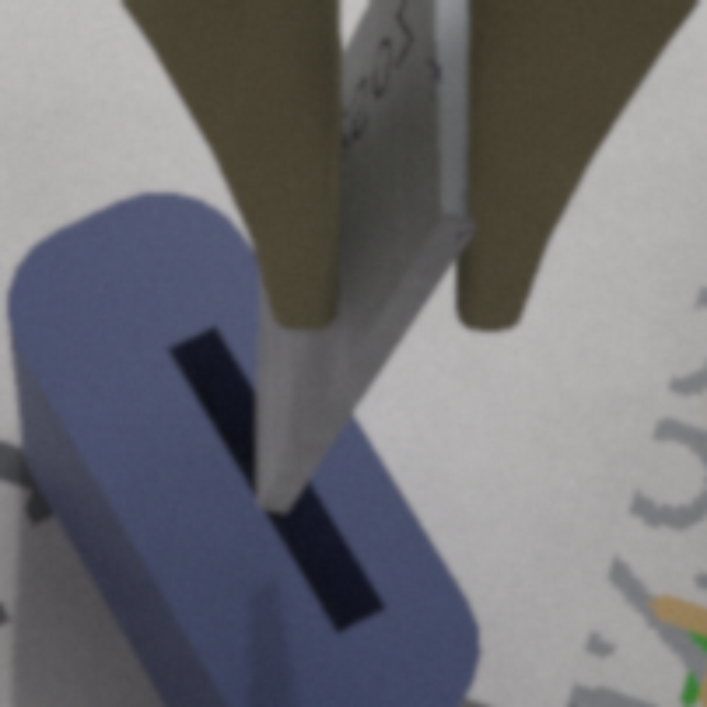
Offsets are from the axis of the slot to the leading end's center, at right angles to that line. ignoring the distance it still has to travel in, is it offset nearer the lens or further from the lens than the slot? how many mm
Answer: further from the lens, 2.3 mm
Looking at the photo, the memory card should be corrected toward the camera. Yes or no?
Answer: Yes
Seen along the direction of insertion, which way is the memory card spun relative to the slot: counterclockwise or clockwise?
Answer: It's spun clockwise.
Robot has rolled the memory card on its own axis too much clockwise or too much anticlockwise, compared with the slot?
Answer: clockwise
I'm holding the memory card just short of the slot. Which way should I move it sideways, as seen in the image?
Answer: Right.
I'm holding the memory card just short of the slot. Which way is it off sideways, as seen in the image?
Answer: Left.
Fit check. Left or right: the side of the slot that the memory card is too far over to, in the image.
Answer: Left
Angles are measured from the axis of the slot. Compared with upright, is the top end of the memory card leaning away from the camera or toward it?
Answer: away
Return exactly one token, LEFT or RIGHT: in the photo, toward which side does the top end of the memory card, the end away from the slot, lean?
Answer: RIGHT
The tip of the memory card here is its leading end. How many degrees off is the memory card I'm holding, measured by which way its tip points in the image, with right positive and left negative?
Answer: -14°
